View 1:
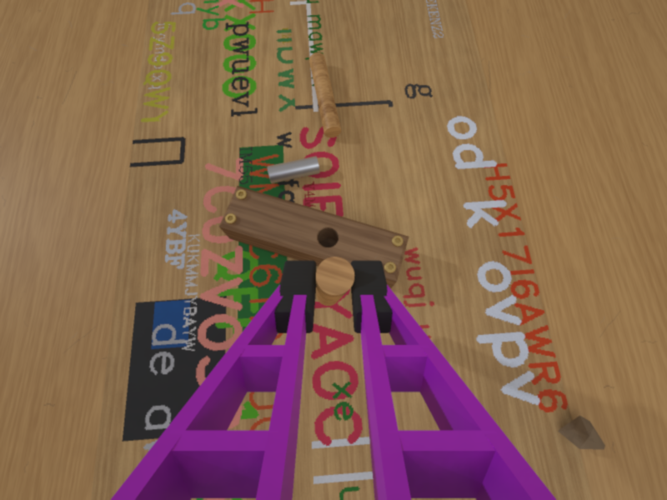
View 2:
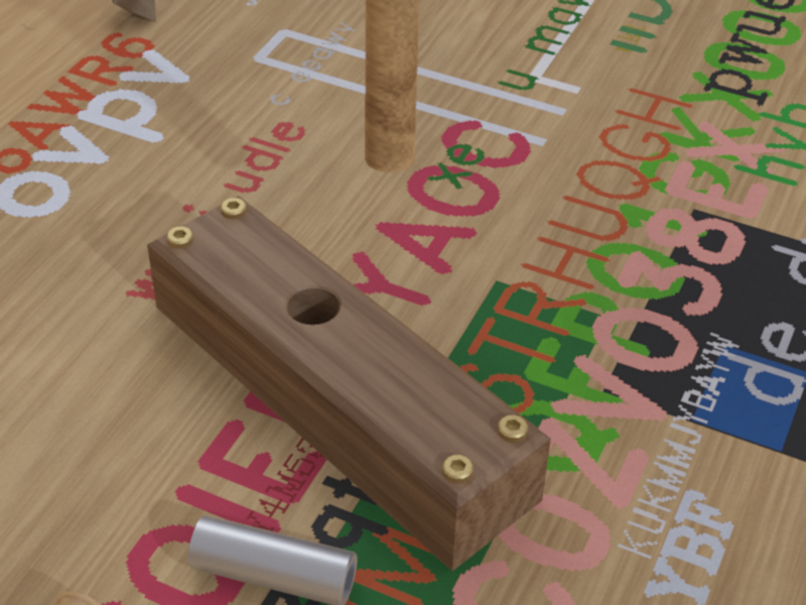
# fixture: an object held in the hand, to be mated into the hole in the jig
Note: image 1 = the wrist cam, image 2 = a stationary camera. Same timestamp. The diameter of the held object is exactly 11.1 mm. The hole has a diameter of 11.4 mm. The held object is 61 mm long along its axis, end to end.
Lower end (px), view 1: [328, 293]
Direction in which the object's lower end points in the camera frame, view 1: [-0.05, 0.21, 0.98]
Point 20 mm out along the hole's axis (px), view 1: [327, 223]
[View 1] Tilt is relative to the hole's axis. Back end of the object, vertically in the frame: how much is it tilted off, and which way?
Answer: 5°, down
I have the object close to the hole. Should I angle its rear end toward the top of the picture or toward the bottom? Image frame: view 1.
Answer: Top
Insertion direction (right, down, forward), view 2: [-0.02, 0.72, 0.70]
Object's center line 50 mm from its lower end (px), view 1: [333, 280]
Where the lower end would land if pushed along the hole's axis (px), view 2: [388, 216]
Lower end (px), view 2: [389, 158]
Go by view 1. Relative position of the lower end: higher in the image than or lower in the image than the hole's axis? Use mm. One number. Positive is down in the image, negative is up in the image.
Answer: 33.5
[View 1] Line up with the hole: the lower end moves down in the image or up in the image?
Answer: Up
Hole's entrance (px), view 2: [313, 304]
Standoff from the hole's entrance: 16.9 mm
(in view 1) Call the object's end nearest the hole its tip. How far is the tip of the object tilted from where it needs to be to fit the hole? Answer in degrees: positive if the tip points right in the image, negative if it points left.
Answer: -3°
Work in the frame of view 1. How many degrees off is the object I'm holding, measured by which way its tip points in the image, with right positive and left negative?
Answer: -3°
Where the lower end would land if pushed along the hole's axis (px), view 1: [328, 299]
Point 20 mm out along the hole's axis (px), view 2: [310, 234]
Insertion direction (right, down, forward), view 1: [0.00, 0.30, 0.95]
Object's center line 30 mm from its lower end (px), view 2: [391, 36]
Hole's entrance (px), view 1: [328, 237]
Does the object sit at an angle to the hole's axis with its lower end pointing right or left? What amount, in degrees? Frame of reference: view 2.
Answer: 0°
